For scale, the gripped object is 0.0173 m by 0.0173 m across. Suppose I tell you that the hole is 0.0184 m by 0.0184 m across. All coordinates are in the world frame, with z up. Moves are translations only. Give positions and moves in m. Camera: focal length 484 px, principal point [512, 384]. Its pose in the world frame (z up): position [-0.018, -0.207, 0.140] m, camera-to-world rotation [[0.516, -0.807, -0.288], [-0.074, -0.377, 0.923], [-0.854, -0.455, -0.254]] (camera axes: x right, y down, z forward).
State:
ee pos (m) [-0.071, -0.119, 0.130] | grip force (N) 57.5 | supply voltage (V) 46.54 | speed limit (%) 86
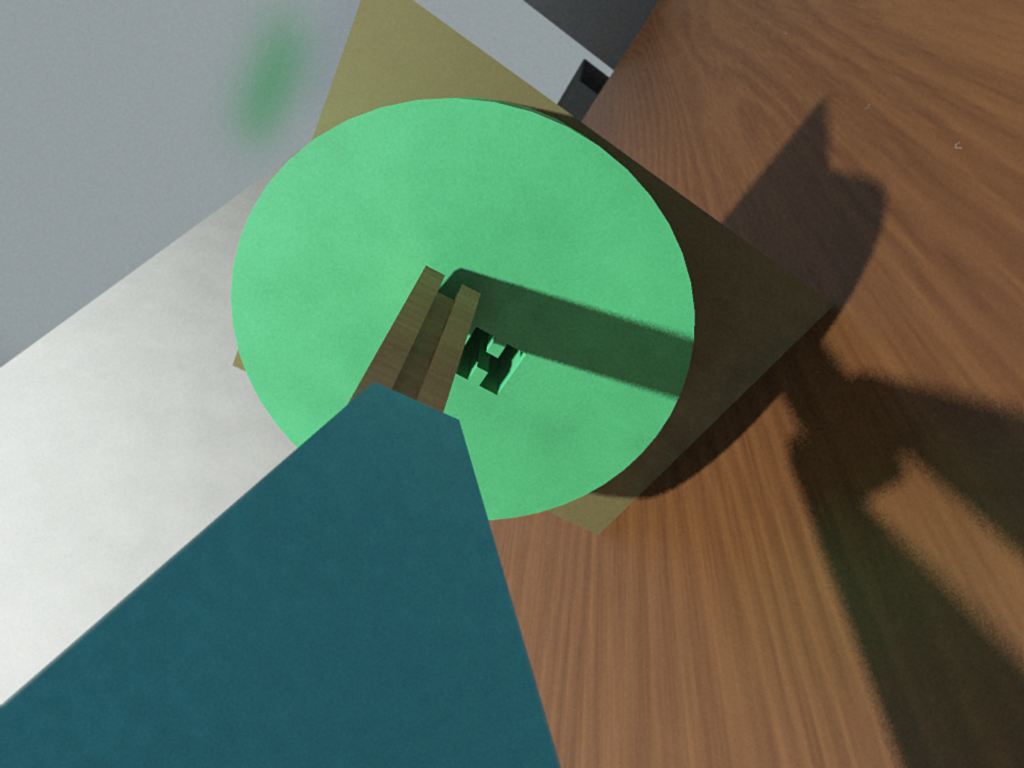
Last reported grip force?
57.5 N

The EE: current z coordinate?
0.130 m

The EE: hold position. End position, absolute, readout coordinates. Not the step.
[-0.071, -0.119, 0.130]

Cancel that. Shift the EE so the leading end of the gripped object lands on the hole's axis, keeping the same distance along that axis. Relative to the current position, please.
[-0.012, 0.002, -0.022]
